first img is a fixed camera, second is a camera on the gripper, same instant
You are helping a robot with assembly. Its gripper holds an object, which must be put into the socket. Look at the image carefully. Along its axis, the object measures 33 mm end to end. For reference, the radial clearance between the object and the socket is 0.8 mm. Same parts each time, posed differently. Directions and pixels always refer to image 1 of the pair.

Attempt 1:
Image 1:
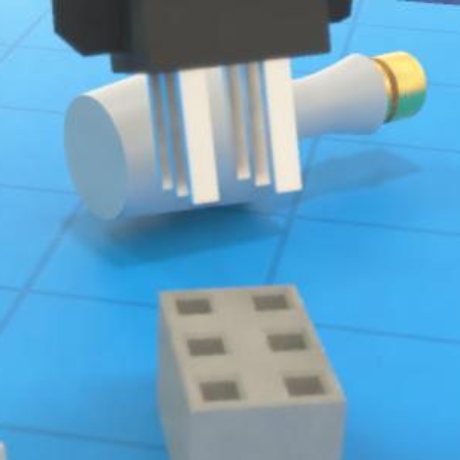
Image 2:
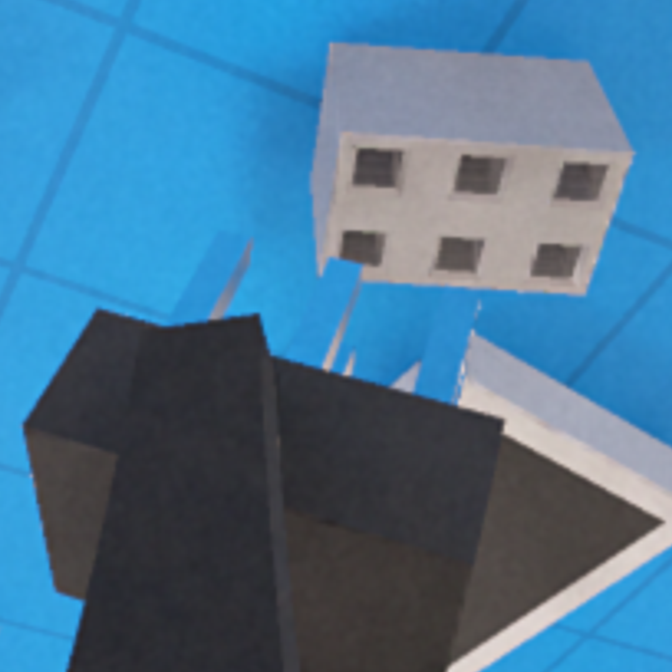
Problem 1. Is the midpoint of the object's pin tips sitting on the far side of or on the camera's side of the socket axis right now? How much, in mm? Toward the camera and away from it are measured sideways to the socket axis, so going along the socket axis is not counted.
far side, 15.9 mm

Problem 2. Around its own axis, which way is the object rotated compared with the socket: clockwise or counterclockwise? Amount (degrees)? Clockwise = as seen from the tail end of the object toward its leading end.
counterclockwise, 3.6°
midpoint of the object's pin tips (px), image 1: (226, 188)
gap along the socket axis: 17.0 mm

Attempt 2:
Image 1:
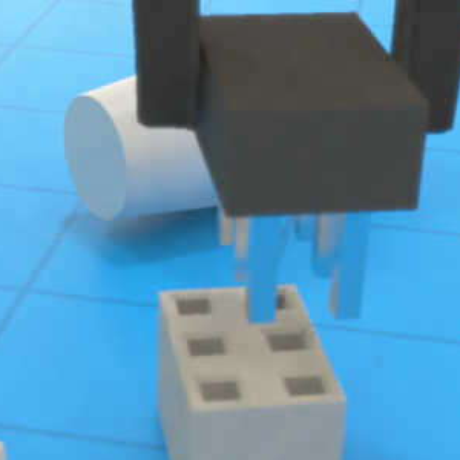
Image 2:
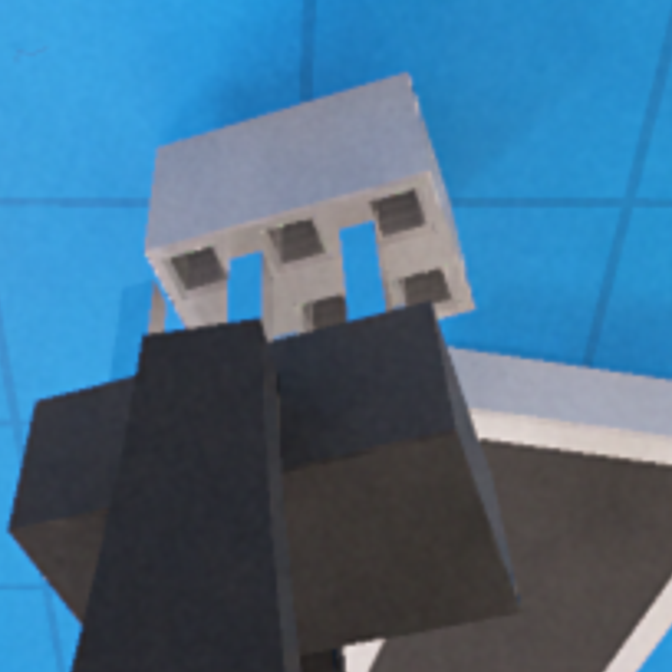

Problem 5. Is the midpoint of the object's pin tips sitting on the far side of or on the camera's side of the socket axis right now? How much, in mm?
far side, 4.7 mm

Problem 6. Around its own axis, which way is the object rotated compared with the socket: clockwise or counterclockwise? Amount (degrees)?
clockwise, 0.4°
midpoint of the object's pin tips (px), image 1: (285, 274)
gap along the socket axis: 8.9 mm

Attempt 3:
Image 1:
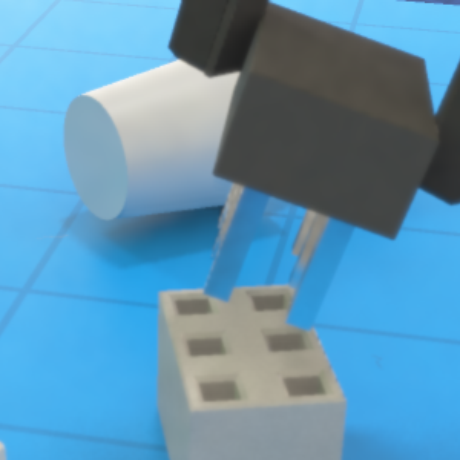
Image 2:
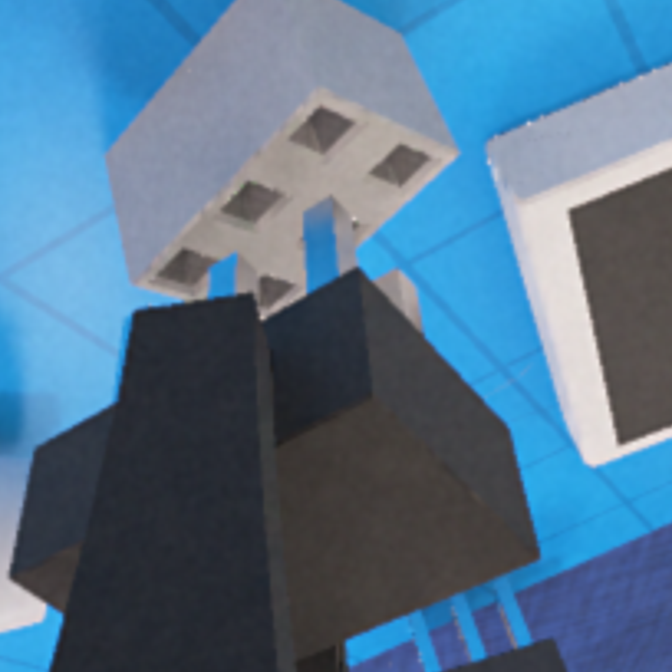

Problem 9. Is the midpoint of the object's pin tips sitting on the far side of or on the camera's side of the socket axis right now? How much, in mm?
far side, 5.2 mm

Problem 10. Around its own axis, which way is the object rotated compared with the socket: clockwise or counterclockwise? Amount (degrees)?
clockwise, 14.9°
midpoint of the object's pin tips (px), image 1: (262, 271)
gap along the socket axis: 8.8 mm

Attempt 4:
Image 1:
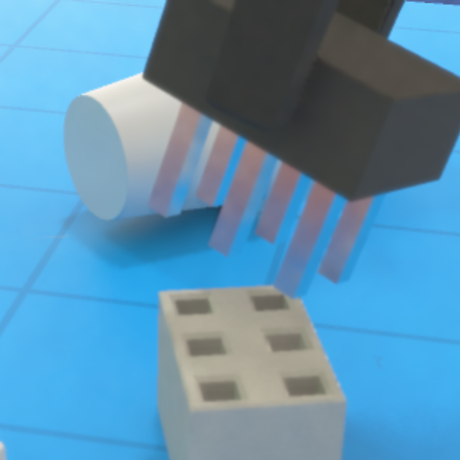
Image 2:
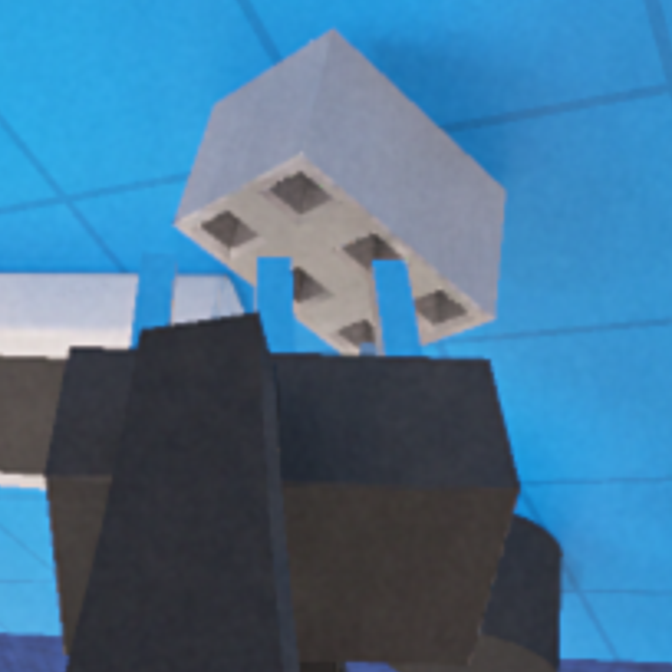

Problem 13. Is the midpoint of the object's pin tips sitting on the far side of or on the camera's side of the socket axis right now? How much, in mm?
far side, 8.6 mm

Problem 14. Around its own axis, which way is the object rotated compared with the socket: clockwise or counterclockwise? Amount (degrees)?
counterclockwise, 42.7°
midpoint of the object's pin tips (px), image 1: (248, 243)
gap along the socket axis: 11.7 mm

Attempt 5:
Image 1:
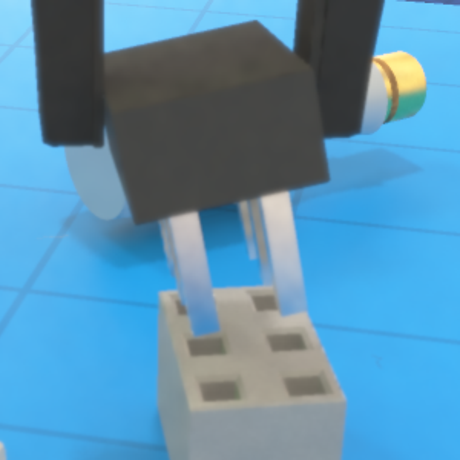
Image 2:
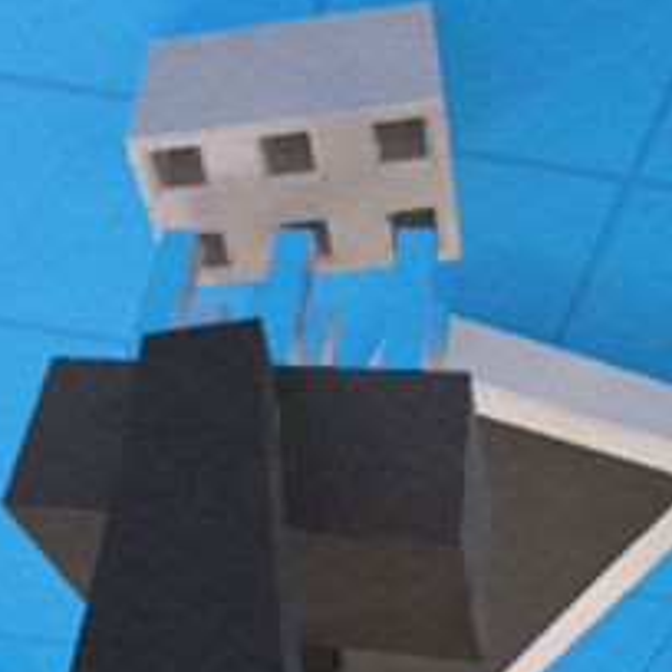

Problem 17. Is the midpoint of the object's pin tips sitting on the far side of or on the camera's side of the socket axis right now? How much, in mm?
camera's side, 1.5 mm

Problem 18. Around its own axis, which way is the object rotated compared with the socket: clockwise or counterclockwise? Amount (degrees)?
0.0°
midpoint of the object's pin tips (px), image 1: (234, 288)
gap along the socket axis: 9.4 mm
